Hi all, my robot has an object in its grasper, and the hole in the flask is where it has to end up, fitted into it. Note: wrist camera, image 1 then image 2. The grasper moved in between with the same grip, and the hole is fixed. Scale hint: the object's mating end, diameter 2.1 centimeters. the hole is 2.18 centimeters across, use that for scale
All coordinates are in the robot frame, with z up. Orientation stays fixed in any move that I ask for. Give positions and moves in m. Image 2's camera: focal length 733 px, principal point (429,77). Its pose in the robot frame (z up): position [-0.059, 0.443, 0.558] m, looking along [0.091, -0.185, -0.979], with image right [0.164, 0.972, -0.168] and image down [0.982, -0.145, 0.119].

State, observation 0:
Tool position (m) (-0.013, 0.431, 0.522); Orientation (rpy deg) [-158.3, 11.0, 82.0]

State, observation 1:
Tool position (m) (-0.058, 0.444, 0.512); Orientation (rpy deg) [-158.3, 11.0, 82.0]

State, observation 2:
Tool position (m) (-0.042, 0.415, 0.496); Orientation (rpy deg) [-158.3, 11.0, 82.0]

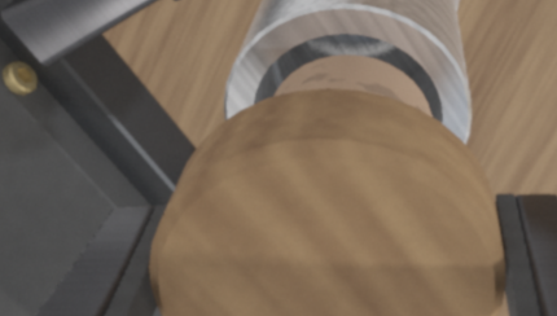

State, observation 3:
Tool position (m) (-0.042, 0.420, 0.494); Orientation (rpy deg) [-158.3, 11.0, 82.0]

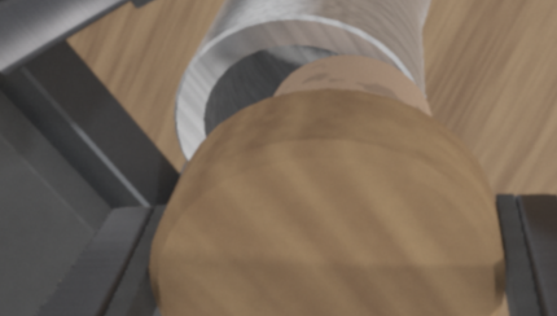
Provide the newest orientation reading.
[-158.3, 11.0, 82.0]
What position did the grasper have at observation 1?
(-0.058, 0.444, 0.512)
